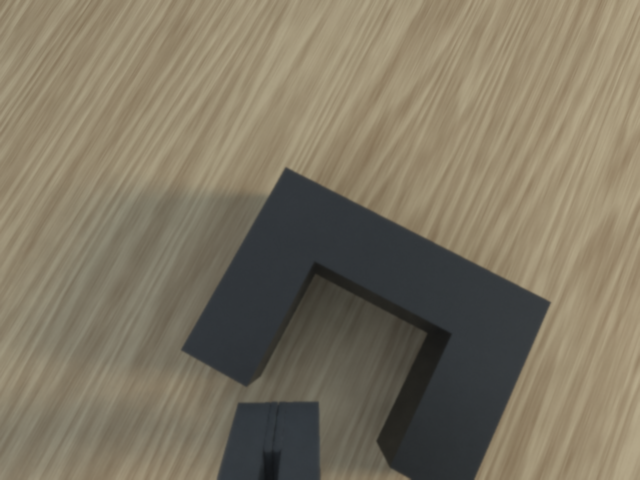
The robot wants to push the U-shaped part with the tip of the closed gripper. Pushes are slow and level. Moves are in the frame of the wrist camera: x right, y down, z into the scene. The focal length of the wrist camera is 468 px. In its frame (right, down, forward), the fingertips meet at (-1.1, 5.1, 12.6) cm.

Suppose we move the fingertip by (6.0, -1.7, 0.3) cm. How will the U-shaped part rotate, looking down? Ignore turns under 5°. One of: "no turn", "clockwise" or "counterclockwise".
counterclockwise

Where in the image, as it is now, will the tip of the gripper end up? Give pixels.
(497, 363)

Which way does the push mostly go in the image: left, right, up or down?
right

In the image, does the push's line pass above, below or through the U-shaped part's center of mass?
Below it
